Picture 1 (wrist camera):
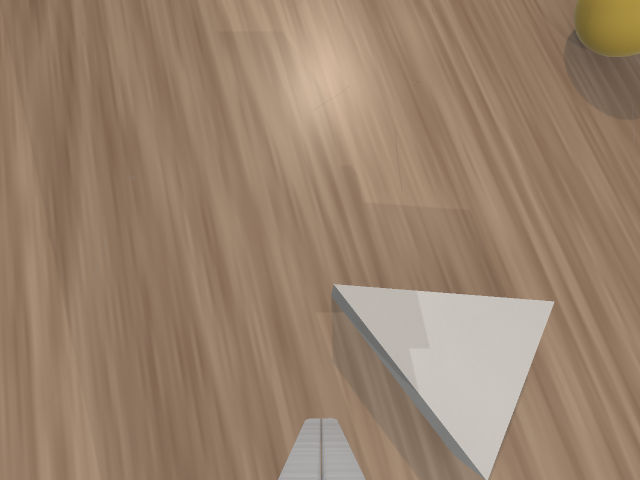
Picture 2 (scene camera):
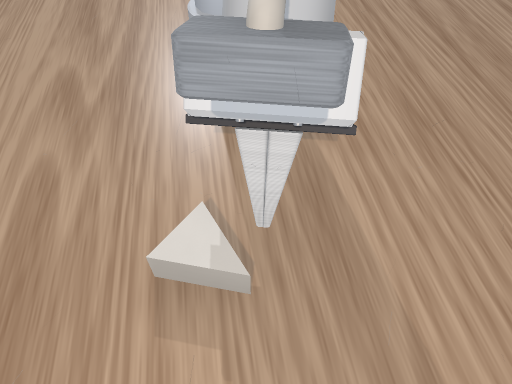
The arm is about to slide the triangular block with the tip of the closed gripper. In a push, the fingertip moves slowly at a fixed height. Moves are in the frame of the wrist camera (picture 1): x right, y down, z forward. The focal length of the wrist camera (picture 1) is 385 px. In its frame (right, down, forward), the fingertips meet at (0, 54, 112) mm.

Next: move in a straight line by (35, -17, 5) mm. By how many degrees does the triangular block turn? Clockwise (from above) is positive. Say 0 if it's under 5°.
0

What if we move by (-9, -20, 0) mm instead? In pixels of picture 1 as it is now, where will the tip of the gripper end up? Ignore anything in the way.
(290, 357)

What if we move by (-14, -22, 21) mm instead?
(281, 332)
